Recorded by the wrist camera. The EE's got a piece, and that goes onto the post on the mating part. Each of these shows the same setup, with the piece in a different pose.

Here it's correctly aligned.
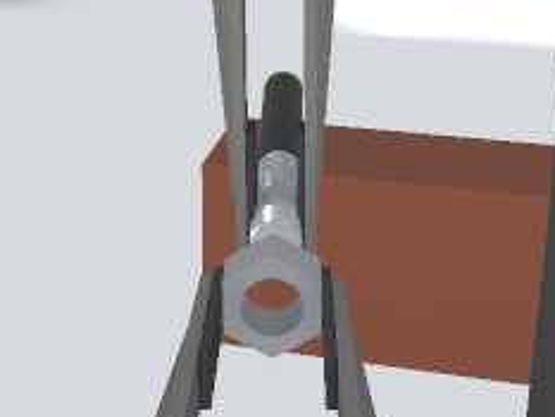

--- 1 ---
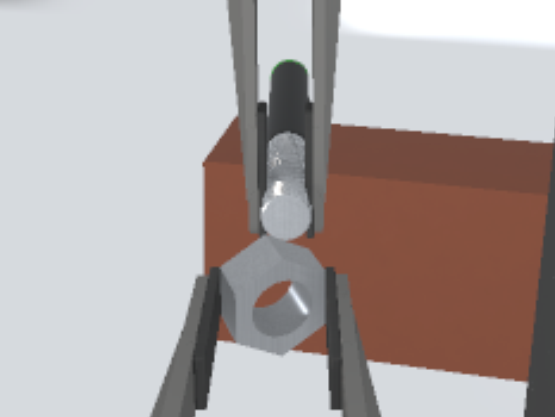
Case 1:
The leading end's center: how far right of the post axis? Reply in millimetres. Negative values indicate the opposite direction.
-4
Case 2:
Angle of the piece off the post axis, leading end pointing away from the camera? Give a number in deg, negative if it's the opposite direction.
-4
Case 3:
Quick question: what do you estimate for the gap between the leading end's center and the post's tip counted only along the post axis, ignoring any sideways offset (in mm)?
29 mm

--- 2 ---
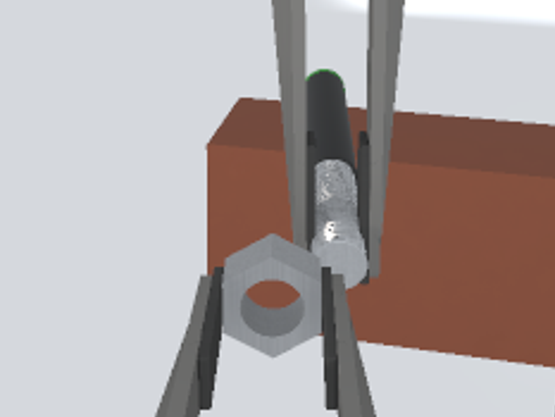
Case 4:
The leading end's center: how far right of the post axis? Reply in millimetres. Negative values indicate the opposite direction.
-14
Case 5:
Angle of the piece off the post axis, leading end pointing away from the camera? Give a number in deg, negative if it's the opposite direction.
0
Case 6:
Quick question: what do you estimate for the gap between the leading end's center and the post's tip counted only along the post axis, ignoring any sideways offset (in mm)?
4 mm

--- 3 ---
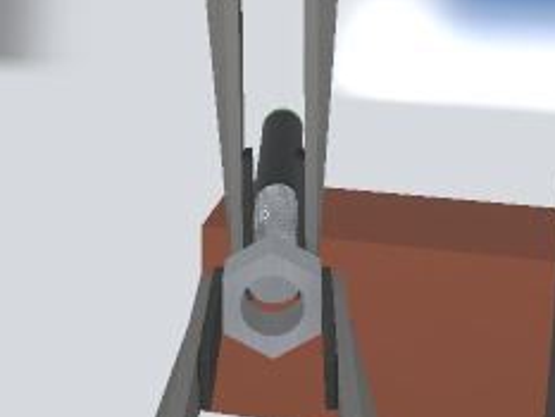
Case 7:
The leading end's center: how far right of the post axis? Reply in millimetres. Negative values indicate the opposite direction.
0
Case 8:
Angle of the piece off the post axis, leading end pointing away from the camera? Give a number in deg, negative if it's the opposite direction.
0
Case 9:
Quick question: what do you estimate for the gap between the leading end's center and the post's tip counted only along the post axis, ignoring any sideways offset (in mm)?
2 mm

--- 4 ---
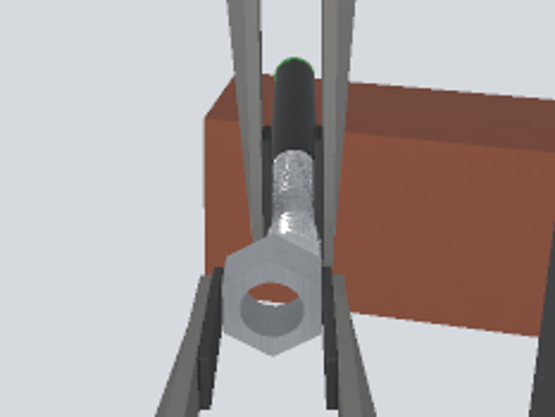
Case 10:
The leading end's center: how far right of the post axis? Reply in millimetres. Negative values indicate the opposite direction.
-4
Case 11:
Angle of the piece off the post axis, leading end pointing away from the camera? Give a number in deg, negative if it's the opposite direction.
-3
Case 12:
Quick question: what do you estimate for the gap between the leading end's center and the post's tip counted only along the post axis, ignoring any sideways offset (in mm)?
11 mm

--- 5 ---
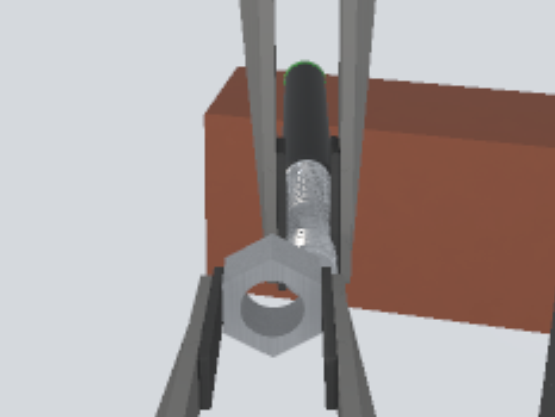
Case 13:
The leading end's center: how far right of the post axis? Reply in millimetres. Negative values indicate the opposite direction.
-7
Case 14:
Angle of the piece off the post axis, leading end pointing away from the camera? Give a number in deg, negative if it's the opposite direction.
0
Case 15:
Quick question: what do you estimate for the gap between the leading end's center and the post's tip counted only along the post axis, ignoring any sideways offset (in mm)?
2 mm

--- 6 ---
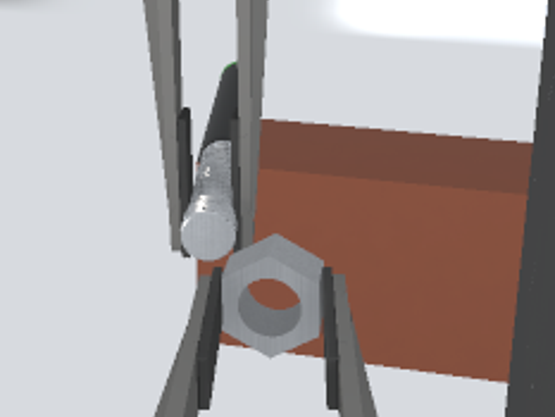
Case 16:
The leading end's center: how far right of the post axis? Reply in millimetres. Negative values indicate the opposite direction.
+16
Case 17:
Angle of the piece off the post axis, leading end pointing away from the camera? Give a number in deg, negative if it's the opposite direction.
-1
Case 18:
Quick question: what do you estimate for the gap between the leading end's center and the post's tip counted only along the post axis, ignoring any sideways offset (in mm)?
8 mm
